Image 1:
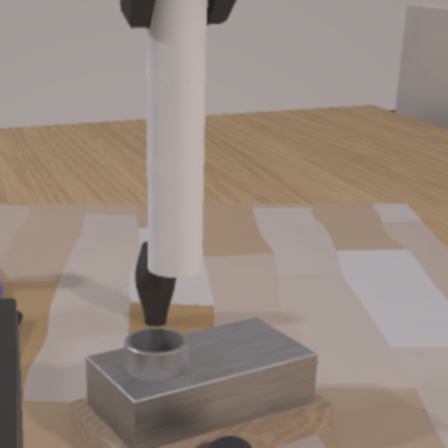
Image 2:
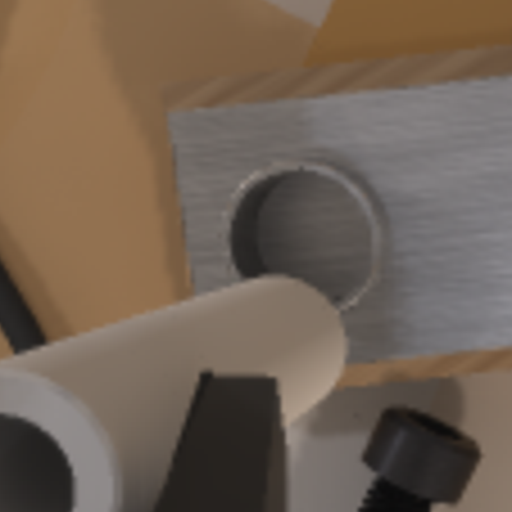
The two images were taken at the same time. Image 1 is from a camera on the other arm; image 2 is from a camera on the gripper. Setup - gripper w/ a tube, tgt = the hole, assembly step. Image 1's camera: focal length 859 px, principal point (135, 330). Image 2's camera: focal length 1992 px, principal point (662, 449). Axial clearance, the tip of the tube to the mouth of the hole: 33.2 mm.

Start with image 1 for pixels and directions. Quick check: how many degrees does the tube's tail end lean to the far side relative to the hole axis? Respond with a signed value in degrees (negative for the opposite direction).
0
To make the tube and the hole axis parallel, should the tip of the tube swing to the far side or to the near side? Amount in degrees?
0°
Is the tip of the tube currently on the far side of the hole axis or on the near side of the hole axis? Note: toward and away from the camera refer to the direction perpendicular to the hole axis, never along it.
Near side
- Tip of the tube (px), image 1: (175, 268)
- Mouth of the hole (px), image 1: (155, 340)
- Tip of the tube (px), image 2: (275, 345)
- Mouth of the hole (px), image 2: (300, 240)
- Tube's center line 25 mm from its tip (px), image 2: (236, 365)
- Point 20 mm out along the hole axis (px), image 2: (275, 247)
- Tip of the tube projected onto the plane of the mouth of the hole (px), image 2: (317, 323)
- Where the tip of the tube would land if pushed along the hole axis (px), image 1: (174, 352)
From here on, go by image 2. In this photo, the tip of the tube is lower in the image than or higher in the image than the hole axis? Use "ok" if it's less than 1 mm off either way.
Lower
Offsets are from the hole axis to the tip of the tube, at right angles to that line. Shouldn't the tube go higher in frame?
Yes
